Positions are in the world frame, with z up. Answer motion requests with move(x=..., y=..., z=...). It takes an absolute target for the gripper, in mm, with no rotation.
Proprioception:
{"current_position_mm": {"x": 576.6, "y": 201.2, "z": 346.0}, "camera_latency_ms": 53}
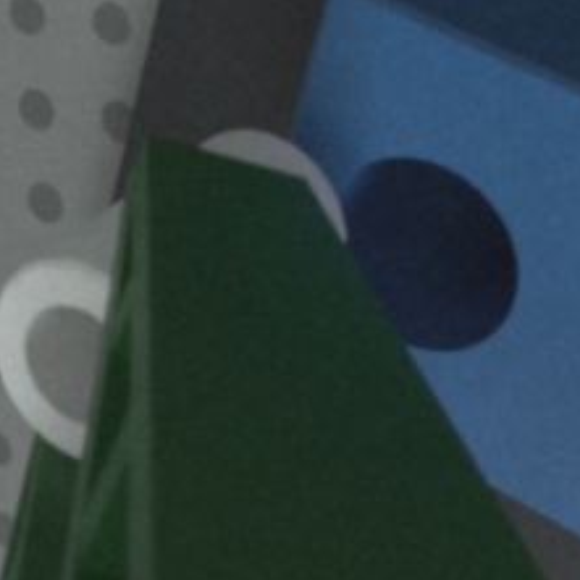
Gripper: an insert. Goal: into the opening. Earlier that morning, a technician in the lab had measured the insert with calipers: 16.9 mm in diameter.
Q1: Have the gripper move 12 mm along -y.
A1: move(x=576.6, y=189.2, z=346.0)

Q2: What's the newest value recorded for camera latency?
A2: 53 ms

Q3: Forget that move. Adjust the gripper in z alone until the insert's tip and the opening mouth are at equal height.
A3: move(x=576.6, y=201.2, z=342.1)
